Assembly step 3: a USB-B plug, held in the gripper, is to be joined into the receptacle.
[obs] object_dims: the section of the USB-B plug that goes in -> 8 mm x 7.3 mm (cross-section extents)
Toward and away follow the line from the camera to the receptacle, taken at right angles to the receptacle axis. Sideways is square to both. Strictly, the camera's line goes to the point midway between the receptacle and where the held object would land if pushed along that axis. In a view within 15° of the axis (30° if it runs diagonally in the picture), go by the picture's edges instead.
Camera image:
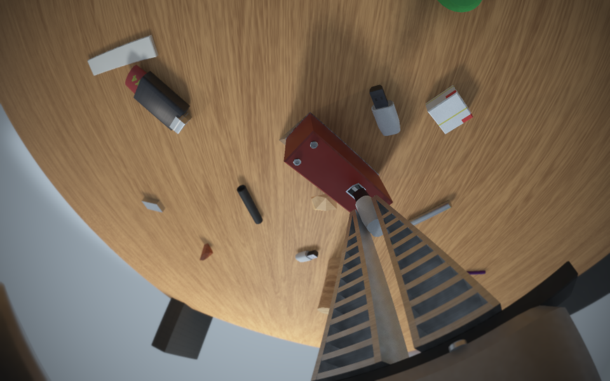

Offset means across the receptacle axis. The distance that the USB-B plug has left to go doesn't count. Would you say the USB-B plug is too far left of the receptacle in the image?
No
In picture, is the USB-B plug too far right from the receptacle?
Yes
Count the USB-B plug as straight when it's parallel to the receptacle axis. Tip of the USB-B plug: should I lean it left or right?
Right.
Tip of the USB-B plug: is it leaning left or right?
Left.
